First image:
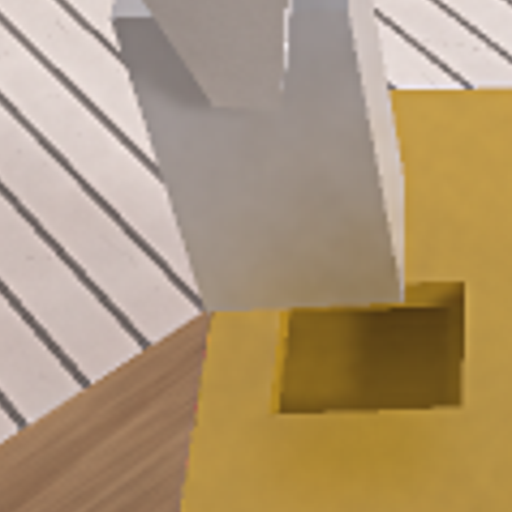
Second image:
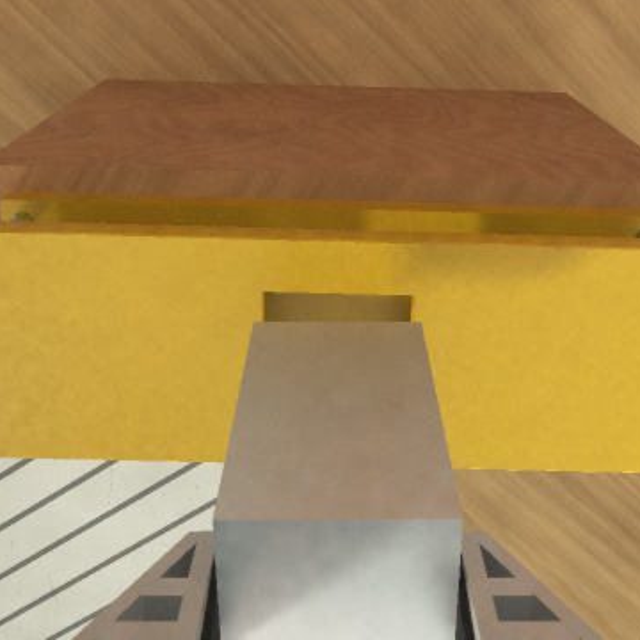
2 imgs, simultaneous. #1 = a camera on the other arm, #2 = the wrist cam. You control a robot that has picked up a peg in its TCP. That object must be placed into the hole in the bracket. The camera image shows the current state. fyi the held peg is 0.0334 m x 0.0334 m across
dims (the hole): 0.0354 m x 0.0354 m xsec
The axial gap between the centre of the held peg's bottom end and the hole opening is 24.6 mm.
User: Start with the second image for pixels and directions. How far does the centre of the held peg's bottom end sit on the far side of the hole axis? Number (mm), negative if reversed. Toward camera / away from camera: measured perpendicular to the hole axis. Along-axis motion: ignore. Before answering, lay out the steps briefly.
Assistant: The second image: leading end at [337, 393], hole at [336, 360]
The first image: leading end at [309, 244], hole at [370, 345]
Let g be the gap along the axis, d the offset away from the second image's camera, and s the offset to the right in the second image
s ≈ 0.1 mm
In the second image it looks 6.8 mm out along the axis: 0.51 g + 0.86 d = 6.8
In the first image it looks 19.1 mm out along the axis: 0.74 g - 0.11 d + 0.66 s = 19.1
Solving: g = 24.7 mm, d = -6.8 mm
Final answer: -6.8
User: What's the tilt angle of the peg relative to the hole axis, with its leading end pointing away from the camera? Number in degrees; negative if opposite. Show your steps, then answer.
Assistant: If it were straight, the peg would be seen about 33° from end-on
It's seen about 33° from end-on
Its back end leans 33 - 33 = 0°
Final answer: 0
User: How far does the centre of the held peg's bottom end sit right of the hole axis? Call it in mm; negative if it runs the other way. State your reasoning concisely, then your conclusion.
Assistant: Leading end at [337, 393], hole at [336, 360]
Gap along the axis ≈ 24.6 mm
Pushed straight in, it lands at [337, 335]
Its miss has a component of 0.5 px right
Scale that way ≈ 4.21 px/mm
Offset = 0.5 / 4.21 = 0.1 mm
Final answer: 0.1
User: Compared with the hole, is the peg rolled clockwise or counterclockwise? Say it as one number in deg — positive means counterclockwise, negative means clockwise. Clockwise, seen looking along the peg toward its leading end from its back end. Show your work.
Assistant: Across its leading end, its midline runs from [256, 393] to [418, 393]
Matched to the hole, that would run from [256, 391] to [418, 395]
So it's rolled about 2° counterclockwise
Final answer: 2
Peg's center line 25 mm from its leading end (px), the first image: [279, 124]
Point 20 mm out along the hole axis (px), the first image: [352, 263]
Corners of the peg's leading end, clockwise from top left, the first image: [219, 190], [404, 181], [403, 302], [205, 312]
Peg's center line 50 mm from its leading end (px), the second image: [337, 585]
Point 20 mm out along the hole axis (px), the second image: [336, 409]
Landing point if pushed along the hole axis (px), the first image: [333, 347]
